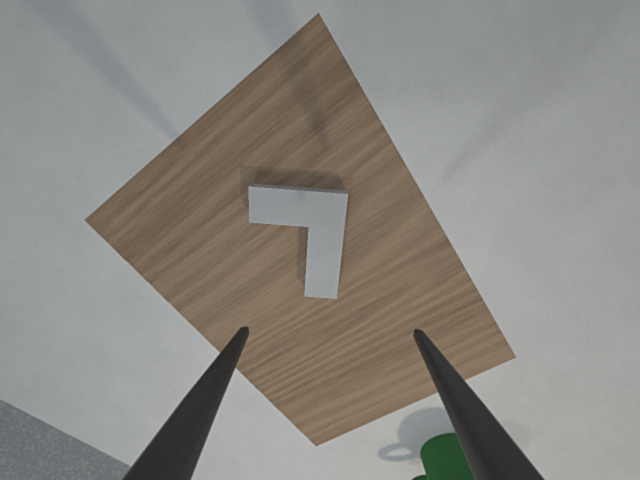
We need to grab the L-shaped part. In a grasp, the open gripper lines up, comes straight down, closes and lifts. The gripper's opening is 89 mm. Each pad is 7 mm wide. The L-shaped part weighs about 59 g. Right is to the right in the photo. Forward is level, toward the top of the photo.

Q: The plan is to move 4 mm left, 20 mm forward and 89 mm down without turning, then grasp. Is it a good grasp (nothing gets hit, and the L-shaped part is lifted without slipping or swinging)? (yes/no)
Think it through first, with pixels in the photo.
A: Open fingertips: (271, 240) and (377, 241)
Their height above the table: 13 mm
Way in: clear.
The fingers overlap it by 3 mm from their tips.
Width at the pads: 28 mm
Once gripped, the pads press on it about 5° from head-on.
Weight: about 59 g
Center of mass: (310, 232), 15 mm horizontally from the middle of where it's gripped
The pads can hold that.
Answer: yes
